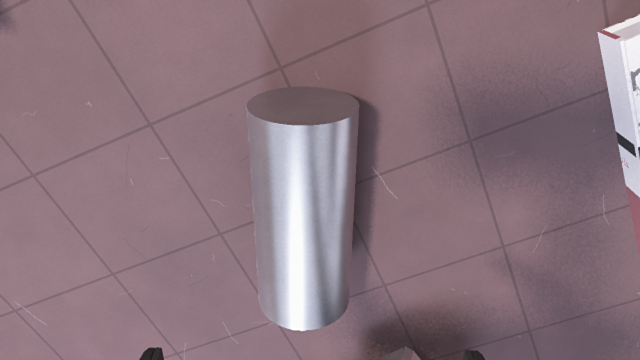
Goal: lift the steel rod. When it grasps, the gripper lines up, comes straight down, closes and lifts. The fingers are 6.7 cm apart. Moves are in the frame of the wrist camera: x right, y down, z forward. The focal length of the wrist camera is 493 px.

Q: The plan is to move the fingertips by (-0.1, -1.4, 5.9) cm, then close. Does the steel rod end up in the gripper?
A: No.

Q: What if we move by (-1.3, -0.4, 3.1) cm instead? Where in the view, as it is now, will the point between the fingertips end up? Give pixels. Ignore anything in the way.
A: (270, 303)

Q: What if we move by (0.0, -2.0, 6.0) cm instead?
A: (315, 234)

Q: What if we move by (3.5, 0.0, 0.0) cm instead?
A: (469, 353)

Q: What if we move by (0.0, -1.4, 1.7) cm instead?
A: (314, 277)

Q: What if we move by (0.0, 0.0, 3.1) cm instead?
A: (314, 316)
